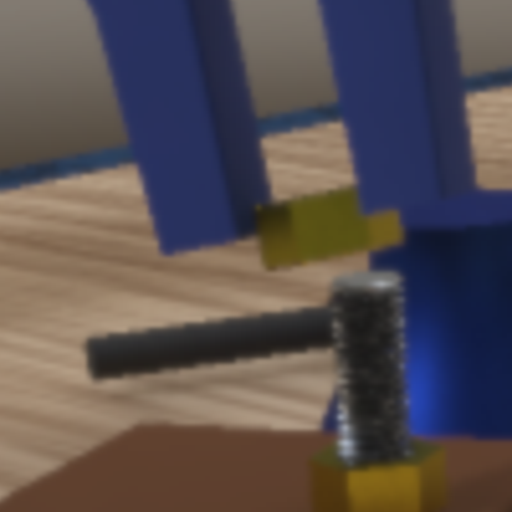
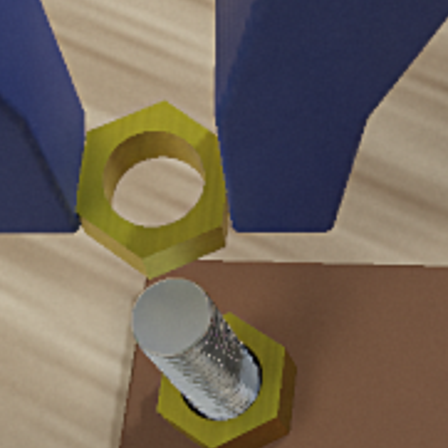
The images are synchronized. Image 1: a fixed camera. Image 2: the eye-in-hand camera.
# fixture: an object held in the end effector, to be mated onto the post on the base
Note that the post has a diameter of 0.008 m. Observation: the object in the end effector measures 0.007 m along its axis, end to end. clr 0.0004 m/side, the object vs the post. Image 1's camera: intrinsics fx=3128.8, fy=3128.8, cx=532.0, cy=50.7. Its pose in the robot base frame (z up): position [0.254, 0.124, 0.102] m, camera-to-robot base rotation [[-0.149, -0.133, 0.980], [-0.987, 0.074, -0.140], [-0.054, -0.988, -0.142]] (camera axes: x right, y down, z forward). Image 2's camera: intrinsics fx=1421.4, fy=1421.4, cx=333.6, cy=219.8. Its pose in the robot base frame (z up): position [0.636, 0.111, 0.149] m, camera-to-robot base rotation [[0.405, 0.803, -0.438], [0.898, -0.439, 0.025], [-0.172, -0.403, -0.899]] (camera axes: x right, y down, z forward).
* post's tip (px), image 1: (365, 278)
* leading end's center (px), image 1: (334, 257)
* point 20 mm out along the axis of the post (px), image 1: (354, 93)
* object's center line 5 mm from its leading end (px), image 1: (324, 209)
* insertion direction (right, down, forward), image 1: [0.05, 0.99, 0.14]
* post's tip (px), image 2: (170, 316)
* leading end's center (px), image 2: (161, 202)
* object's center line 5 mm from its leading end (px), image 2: (155, 184)
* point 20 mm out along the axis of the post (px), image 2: (100, 229)
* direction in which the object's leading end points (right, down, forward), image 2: [-0.02, 0.31, 0.95]
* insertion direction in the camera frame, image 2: [0.17, 0.40, 0.90]
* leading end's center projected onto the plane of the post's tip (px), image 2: (174, 222)
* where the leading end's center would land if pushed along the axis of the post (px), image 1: (337, 298)
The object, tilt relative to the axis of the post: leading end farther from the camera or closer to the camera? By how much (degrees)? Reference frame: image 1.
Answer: closer, 10°
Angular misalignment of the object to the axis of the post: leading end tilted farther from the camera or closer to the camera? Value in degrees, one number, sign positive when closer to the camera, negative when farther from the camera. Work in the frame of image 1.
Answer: 10
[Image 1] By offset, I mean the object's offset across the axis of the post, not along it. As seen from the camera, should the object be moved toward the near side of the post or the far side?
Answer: far
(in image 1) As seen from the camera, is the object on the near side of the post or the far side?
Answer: near
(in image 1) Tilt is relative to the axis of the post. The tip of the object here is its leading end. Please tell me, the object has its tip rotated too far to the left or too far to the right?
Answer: Too far to the right.
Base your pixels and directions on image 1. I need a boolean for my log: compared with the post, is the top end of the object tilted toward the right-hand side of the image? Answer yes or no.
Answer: no
